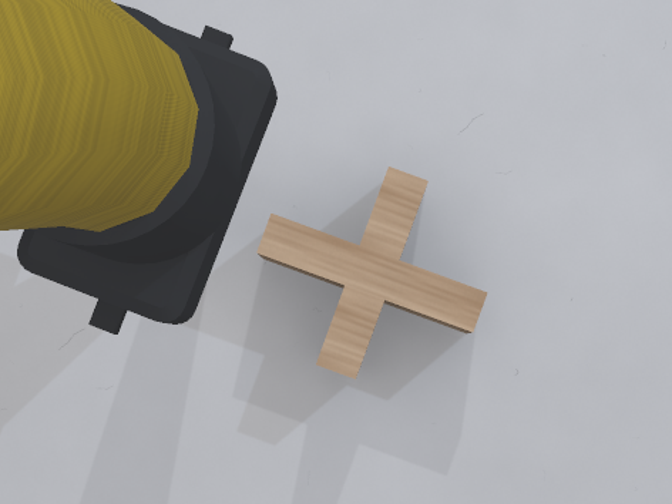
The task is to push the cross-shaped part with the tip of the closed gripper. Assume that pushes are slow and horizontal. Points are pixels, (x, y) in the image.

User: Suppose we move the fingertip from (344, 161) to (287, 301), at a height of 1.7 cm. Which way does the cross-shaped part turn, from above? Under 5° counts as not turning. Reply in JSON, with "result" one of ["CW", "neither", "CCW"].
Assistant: {"result": "CCW"}
